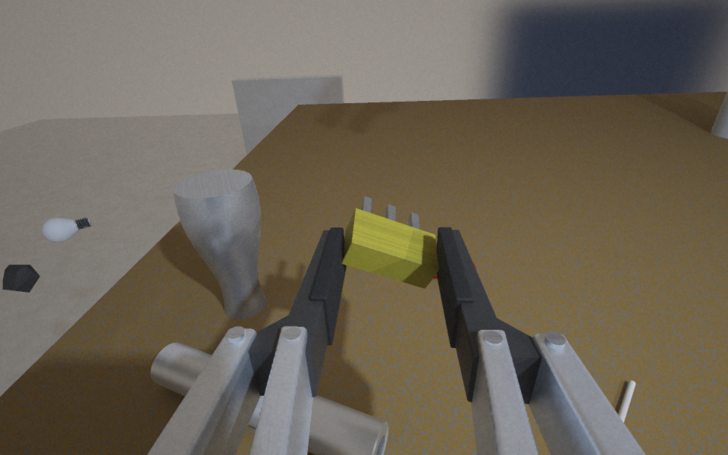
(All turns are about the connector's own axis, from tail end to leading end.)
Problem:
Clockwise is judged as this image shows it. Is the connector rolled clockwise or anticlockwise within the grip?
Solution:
clockwise

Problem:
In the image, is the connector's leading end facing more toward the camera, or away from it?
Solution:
away
